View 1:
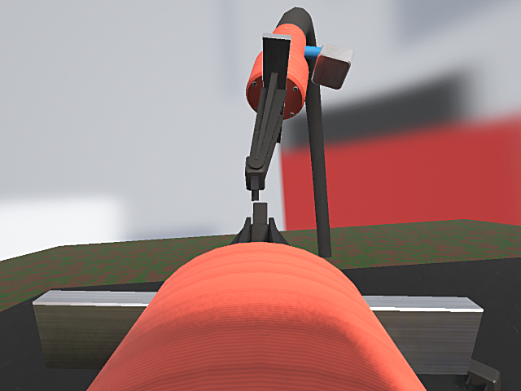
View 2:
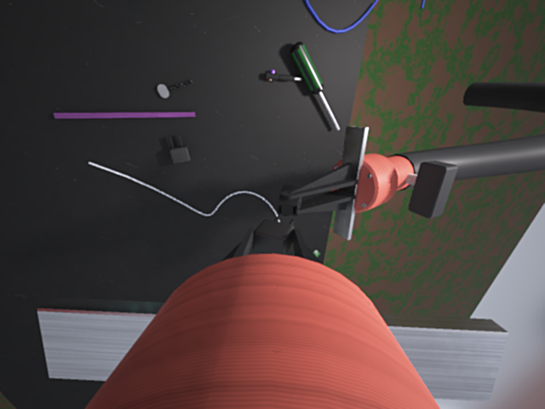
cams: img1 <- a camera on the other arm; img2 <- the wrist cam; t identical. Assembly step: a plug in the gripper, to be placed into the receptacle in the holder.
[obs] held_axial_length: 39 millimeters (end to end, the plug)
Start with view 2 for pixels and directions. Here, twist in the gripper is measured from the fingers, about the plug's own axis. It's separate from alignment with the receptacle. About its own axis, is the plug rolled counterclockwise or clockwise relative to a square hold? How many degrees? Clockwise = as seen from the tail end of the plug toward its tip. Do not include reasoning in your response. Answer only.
0°
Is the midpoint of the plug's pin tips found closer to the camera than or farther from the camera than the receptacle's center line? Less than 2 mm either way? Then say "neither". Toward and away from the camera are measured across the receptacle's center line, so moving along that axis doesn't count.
Farther
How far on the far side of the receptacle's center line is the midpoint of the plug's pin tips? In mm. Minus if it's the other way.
4
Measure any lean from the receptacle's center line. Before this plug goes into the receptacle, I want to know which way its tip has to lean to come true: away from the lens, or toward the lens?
Away from the lens
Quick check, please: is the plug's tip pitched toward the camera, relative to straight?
Yes
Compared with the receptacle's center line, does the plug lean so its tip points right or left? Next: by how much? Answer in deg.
Right, 10°
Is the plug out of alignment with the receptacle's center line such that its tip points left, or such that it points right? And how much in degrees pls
Right, 10°
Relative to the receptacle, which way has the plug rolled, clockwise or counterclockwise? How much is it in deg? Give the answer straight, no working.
Clockwise, 2°
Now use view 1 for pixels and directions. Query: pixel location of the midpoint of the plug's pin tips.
(254, 195)
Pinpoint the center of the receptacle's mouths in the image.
(260, 208)
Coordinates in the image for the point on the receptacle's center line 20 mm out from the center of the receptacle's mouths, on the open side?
(260, 187)
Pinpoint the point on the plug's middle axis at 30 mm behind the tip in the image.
(255, 171)
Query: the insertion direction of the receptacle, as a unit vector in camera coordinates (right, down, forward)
[-0.01, 0.82, -0.57]
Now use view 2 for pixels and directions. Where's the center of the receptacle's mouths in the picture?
(287, 209)
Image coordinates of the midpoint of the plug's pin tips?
(285, 220)
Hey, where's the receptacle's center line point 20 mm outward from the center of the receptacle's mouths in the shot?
(284, 220)
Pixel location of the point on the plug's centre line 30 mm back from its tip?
(272, 239)
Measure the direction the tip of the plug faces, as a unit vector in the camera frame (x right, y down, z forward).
[0.35, -0.35, 0.87]
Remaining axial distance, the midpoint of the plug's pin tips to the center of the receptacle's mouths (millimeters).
12 mm
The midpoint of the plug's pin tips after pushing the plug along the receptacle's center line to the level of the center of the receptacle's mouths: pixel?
(287, 214)
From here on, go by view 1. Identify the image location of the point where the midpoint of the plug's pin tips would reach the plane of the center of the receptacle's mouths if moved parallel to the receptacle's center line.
(254, 208)
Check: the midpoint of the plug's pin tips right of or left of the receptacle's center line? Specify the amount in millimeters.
Left, 5 mm
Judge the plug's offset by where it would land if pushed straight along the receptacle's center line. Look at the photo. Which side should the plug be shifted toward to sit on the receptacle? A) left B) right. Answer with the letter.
B
